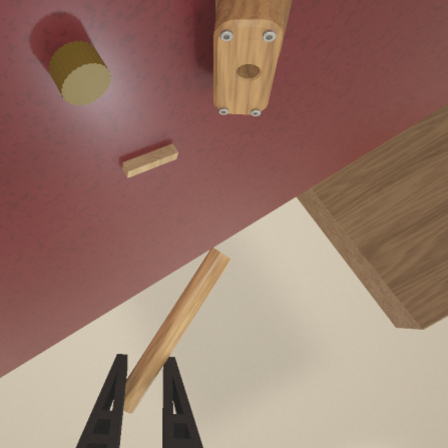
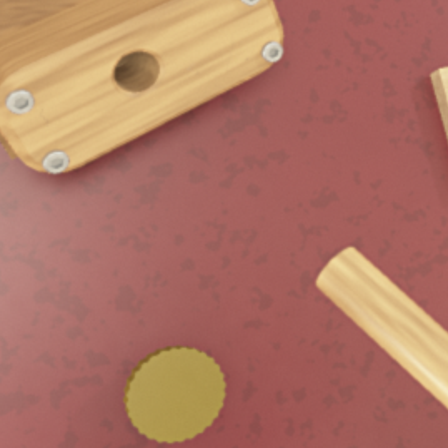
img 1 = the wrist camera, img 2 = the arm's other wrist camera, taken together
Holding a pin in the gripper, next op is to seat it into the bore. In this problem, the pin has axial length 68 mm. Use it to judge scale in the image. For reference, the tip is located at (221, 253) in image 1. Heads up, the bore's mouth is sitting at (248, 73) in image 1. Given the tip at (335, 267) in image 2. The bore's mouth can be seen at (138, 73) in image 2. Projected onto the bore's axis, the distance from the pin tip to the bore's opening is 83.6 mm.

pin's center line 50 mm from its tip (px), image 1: (150, 364)
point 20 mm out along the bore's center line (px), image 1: (244, 111)
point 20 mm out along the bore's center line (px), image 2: (175, 106)
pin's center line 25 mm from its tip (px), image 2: (442, 365)
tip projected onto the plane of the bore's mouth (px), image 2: (145, 88)
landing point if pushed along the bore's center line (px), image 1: (238, 72)

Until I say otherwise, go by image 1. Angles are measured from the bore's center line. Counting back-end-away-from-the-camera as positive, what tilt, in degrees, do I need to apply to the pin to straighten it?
-10 degrees

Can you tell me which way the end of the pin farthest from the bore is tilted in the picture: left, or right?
Left

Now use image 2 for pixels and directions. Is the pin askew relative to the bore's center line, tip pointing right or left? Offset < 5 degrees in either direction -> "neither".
left

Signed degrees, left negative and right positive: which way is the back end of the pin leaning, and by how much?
+13°

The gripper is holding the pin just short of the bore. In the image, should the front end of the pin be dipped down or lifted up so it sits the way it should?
down

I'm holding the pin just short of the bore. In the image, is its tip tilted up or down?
Up
